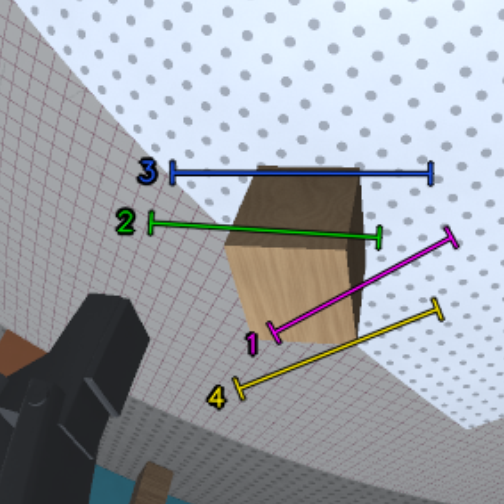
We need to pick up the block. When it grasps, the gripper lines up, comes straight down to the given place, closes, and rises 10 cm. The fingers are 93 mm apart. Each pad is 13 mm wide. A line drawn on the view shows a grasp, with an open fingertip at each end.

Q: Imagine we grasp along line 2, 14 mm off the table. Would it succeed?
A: Yes.
